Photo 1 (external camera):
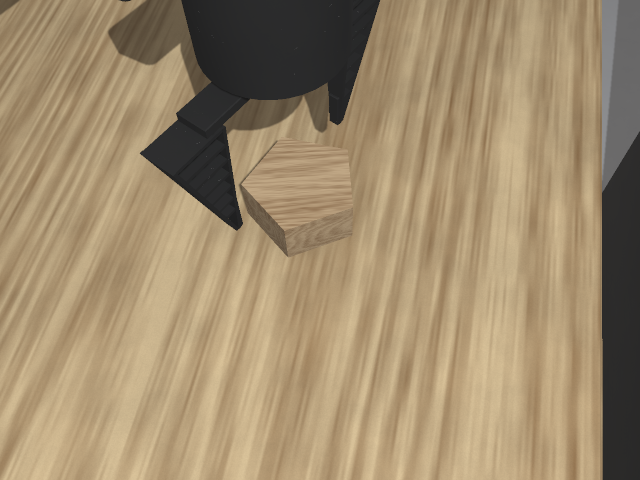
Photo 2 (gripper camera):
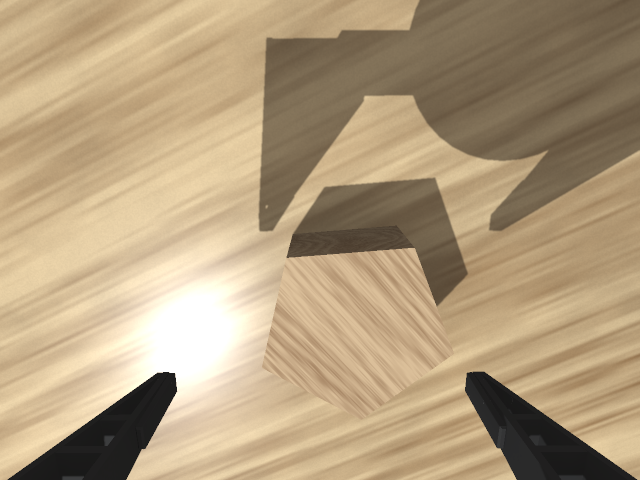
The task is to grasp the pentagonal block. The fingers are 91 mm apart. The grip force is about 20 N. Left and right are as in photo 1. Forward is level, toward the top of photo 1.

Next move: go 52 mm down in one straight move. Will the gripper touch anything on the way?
Yes.
